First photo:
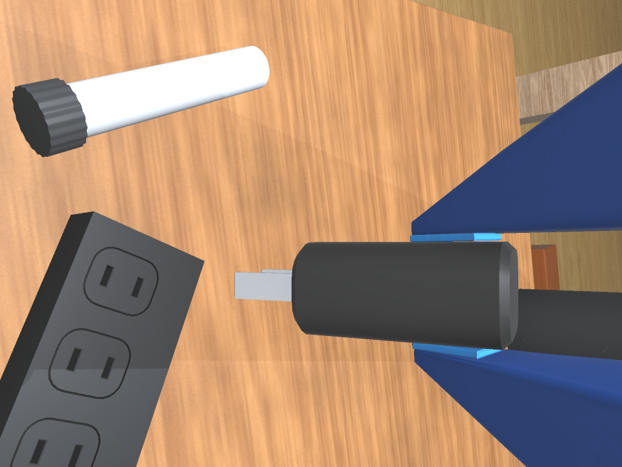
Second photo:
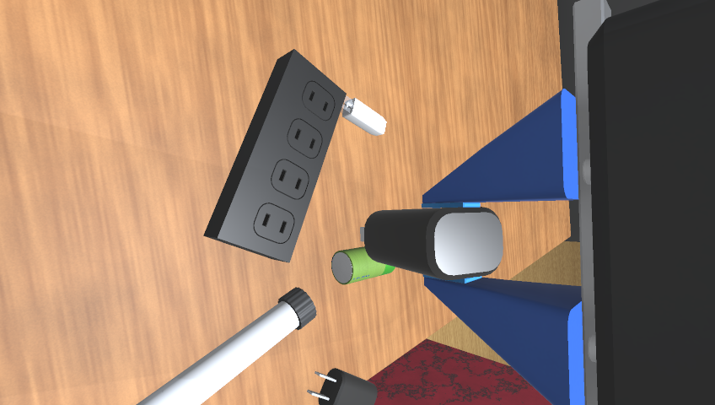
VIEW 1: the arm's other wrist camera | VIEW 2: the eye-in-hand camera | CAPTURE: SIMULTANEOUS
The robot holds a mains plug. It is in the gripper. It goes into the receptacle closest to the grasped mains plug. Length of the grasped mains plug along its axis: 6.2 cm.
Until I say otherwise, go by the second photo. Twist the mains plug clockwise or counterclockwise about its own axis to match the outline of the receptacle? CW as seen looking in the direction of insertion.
clockwise
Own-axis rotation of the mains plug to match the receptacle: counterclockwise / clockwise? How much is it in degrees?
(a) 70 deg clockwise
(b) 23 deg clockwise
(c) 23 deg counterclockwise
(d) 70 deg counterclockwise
b
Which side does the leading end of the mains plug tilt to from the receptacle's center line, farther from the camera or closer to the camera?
farther
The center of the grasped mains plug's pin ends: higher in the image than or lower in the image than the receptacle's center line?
lower
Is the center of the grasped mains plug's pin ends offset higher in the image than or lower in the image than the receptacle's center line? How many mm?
lower, 2.0 mm
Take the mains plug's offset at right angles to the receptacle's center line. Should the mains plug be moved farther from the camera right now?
No
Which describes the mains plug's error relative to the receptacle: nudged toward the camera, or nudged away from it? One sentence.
It's nudged away from the camera.
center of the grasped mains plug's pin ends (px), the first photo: (249, 283)
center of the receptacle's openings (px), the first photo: (122, 281)
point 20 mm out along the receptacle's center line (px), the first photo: (149, 283)
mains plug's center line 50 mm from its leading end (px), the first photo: (451, 290)
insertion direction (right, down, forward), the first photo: [-0.71, 0.03, 0.71]
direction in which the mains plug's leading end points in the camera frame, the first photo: [-0.91, 0.01, 0.42]
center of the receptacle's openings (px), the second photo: (274, 223)
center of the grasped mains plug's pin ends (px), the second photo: (374, 233)
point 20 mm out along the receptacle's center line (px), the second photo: (292, 224)
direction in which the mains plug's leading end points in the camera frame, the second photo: [-0.40, 0.04, 0.92]
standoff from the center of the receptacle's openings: 80.3 mm
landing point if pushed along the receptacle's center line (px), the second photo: (281, 227)
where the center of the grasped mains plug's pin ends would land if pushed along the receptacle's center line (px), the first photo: (110, 275)
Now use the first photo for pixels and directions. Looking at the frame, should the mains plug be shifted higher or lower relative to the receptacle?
Lower
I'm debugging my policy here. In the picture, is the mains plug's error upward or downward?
Upward
